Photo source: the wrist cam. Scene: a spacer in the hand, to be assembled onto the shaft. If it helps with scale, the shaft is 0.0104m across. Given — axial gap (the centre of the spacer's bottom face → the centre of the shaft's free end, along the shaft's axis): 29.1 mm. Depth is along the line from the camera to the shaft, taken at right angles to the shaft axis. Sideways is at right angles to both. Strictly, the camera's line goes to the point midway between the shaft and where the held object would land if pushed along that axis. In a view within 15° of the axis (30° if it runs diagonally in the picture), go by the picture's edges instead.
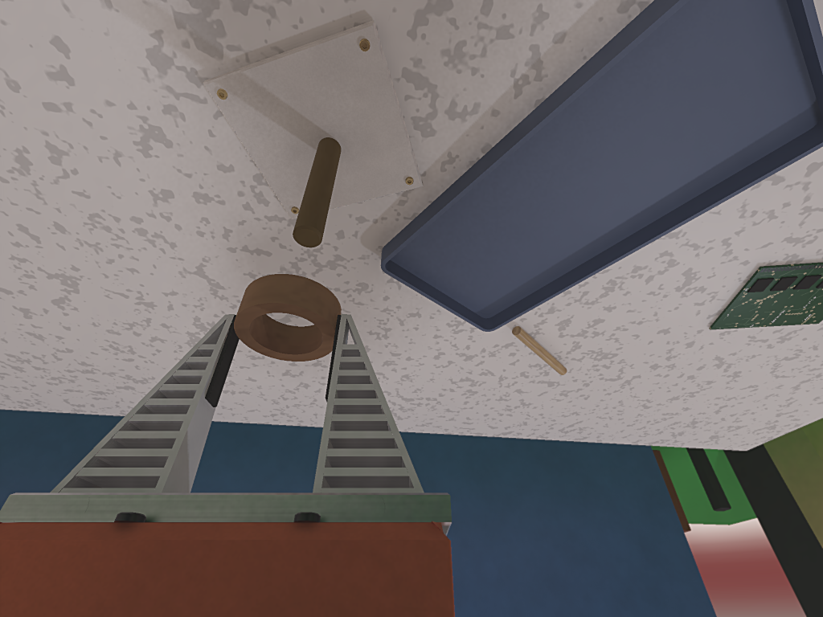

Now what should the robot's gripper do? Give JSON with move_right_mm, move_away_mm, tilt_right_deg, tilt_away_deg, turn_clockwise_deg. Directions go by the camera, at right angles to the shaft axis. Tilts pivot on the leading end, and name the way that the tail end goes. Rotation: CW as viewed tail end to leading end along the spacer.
{"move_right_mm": -1.1, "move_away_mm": -2.6, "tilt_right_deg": 0, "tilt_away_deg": 0, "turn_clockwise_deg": 0}
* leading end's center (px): [293, 306]
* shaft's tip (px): [307, 238]
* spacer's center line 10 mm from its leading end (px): [287, 332]
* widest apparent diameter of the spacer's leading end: 98 px
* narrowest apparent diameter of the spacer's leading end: 58 px
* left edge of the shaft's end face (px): [294, 234]
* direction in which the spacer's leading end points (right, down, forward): [0.00, -0.78, 0.63]
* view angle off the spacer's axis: 52.3 deg
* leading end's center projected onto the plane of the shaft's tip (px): [308, 244]
